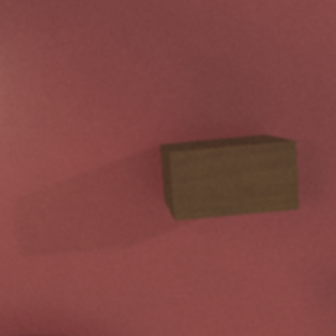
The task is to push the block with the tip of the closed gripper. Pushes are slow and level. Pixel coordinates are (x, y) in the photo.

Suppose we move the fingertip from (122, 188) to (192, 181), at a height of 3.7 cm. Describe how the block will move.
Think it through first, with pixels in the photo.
In the photo, it goes mostly right.
The center of mass is at (223, 174). Projected to the push's height, it's at (230, 178).
The push's line passes through the center of mass.
Pushing right, through the center of mass, slides it with almost no turn.
Answer: It slides along with almost no turn.
